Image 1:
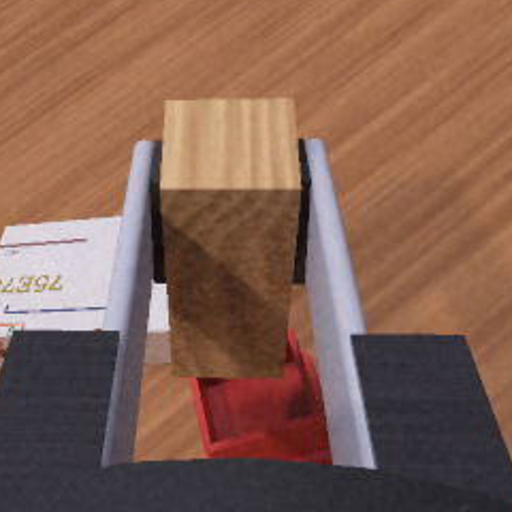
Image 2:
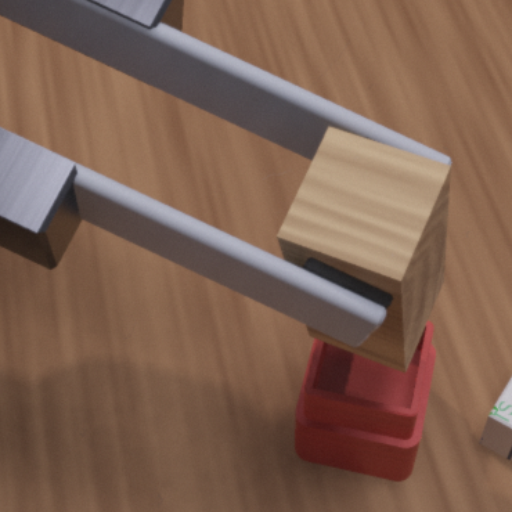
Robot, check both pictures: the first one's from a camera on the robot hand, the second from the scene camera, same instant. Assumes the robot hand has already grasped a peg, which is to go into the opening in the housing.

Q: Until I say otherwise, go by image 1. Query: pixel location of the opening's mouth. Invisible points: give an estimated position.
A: (249, 386)
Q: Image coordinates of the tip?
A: (227, 333)
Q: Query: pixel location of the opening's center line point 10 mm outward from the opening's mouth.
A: (239, 361)
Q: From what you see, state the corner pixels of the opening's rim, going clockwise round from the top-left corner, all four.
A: (192, 361), (286, 332), (312, 413), (210, 443)
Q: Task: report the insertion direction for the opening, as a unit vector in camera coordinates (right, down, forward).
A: [0.33, 0.66, 0.67]
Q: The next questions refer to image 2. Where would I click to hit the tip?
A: (376, 309)
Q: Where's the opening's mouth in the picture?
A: (370, 356)
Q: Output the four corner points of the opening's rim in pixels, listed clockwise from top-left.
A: (332, 307), (426, 325), (410, 409), (311, 388)
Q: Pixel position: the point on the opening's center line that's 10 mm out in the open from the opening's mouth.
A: (373, 334)
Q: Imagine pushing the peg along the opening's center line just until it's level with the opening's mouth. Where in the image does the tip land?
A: (370, 356)
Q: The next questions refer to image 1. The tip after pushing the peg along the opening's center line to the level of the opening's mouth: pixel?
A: (249, 386)
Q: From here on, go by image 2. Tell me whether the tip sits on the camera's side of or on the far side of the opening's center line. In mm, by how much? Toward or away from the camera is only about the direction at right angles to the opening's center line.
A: 0.0 mm
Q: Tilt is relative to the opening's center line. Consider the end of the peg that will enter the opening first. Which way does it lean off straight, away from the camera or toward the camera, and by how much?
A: Away from the camera, 14°
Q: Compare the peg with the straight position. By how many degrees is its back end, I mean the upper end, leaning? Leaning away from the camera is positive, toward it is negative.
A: -14°
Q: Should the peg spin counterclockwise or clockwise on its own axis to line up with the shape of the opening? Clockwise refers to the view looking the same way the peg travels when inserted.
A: counterclockwise
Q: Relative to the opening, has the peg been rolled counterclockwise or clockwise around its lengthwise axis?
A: clockwise
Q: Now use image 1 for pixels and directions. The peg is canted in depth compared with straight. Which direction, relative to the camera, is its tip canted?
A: Away from the camera
